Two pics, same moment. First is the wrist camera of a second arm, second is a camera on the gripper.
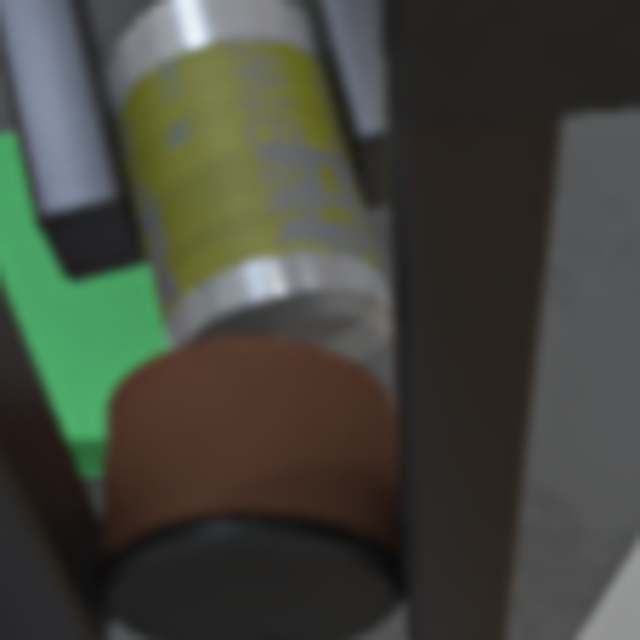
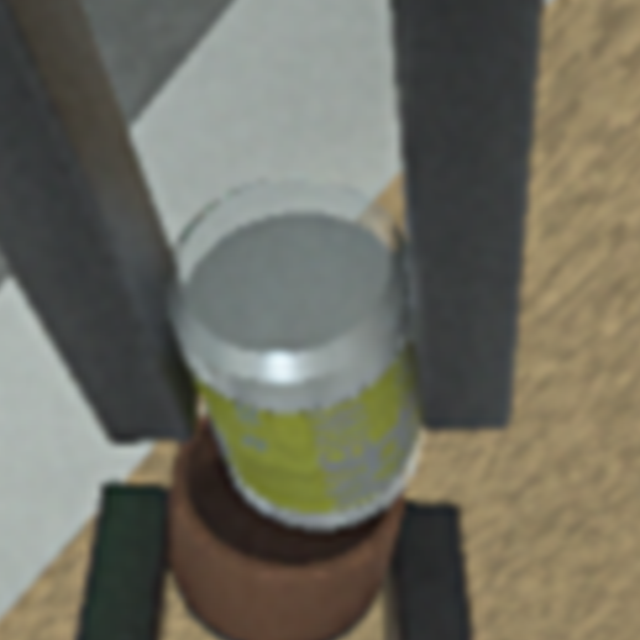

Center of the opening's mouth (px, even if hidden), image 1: [251, 417]
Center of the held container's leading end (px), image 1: [286, 360]
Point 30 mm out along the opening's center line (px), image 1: [249, 208]
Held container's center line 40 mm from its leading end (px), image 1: [212, 69]
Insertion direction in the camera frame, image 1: [0.03, 0.93, -0.37]
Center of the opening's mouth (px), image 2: [290, 476]
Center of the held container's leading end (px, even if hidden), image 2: [325, 443]
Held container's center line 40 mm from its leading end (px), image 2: [287, 277]
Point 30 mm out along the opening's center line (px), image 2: [309, 334]
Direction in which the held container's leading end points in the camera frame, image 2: [0.04, 0.46, 0.89]
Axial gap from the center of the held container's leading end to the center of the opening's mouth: 7.7 mm
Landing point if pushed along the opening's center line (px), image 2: [320, 475]
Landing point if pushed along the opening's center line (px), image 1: [288, 416]
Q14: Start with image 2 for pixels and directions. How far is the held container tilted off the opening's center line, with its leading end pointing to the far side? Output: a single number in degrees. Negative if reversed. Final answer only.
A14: 12
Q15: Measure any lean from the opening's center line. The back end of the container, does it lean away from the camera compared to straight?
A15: No
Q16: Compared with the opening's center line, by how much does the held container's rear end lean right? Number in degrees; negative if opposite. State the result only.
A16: -10
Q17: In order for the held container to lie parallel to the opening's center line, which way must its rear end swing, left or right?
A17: Right
